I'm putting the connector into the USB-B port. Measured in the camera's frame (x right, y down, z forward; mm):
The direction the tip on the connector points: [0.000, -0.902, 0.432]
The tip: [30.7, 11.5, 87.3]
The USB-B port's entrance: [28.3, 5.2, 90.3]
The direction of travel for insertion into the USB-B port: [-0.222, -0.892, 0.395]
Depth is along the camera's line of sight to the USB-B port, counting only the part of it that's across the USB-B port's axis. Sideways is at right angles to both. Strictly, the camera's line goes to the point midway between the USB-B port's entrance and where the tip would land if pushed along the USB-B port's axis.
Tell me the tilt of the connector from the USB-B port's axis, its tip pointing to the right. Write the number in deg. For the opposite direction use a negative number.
11

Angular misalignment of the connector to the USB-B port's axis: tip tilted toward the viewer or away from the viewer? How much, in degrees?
away, 7°

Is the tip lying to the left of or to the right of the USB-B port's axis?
right
